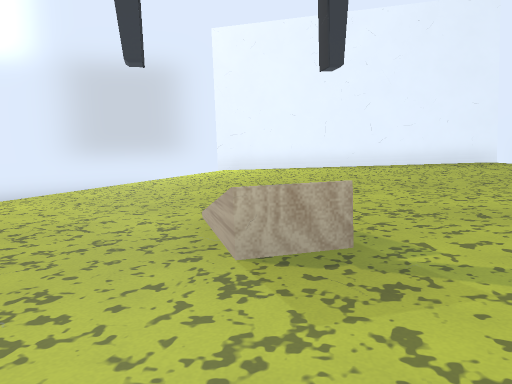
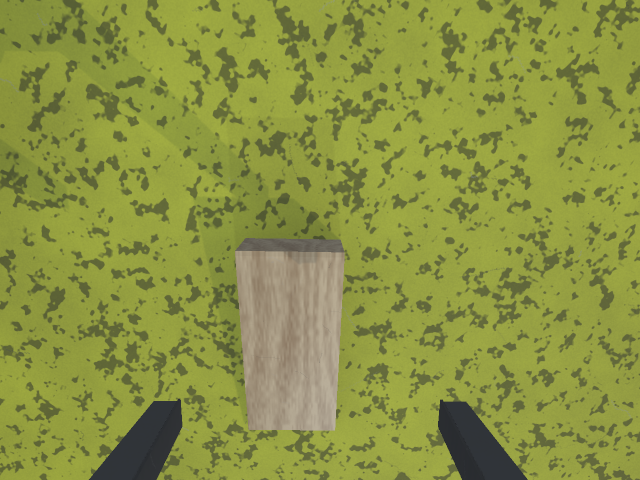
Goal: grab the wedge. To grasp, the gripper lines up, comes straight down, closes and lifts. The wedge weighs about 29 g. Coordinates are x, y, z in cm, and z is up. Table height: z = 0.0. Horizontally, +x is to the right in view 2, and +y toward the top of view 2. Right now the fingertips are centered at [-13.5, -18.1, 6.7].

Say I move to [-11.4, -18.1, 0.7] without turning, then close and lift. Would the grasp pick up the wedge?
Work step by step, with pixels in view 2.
Open fingertips: [278, 322] and [445, 323]
Their height above the table: 0.7 cm
Way in: a finger hits the wedge at [276, 322].
Answer: No.
